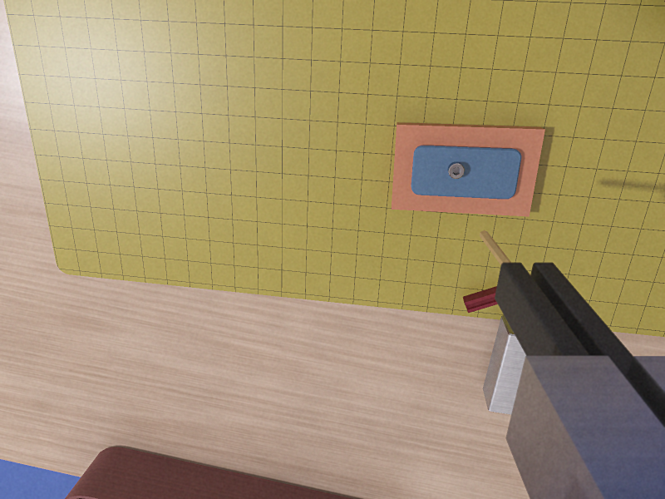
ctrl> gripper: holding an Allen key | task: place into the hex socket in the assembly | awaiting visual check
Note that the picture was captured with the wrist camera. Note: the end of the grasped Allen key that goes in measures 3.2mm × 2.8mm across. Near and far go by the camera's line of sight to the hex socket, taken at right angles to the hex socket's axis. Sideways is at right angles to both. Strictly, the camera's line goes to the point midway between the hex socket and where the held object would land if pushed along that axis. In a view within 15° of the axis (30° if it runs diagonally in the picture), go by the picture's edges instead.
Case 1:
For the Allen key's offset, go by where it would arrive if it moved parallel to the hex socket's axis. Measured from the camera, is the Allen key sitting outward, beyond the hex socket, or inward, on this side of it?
Outward
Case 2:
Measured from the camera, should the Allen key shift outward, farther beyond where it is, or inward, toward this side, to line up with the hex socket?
Inward
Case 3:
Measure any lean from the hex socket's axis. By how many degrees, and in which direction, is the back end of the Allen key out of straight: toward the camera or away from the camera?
7°, away from the camera
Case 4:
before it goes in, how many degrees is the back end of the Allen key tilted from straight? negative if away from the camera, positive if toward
-7°
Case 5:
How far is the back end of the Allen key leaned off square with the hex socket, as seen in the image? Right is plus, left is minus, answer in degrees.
6°
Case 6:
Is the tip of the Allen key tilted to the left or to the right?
The tip is tilted to the left.
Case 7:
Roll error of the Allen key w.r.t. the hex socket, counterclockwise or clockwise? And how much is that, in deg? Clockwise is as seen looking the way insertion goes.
Can't tell exactly from this view: probably between 7° clockwise and 31° counterclockwise. I'd look again from closer, or from another side.
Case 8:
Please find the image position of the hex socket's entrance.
[456, 171]
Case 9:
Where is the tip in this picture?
[483, 233]
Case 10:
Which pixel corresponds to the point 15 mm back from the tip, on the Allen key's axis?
[497, 251]
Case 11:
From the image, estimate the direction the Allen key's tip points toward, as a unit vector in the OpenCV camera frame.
[-0.02, -0.43, 0.90]
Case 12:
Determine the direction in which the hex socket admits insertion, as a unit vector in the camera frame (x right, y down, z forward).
[0.13, -0.38, 0.92]
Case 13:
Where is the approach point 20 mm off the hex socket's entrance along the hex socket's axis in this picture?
[461, 181]
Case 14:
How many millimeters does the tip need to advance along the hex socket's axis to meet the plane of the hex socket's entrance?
Hard to tell from nearly end-on: probably 58 to 84 mm. A look from the side would settle it.
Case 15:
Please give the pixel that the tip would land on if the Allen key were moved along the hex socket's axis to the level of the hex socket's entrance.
[460, 184]
